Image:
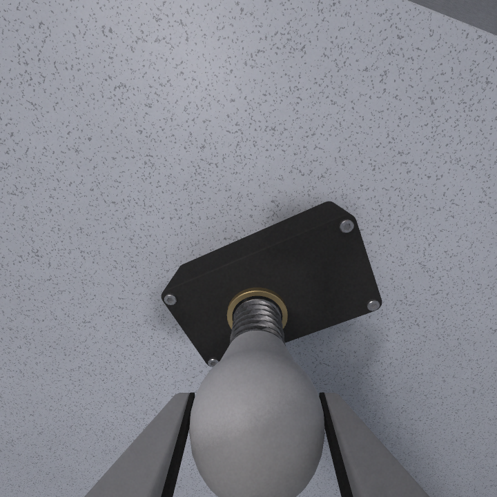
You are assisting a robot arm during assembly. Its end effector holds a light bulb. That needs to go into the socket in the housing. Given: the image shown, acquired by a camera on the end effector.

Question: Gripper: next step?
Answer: It's lined up and straight, so push it straight in.
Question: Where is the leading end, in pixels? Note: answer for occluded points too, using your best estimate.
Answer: (257, 317)
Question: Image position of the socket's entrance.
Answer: (257, 317)
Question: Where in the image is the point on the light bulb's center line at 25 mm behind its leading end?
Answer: (257, 352)
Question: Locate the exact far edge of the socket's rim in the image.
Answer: (257, 337)
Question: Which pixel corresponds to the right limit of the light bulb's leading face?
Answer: (279, 317)
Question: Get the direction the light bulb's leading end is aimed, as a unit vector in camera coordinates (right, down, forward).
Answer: [0.00, -0.37, 0.93]
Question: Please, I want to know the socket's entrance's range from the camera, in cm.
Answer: 13.9 cm
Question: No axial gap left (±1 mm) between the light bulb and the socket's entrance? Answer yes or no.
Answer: Yes
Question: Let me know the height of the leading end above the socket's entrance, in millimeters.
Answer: 0.2
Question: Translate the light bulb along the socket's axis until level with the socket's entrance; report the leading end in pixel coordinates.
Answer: (257, 317)
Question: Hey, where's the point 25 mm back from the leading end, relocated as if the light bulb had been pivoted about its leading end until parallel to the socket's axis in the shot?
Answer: (257, 352)
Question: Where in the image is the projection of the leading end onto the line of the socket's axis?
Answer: (257, 317)
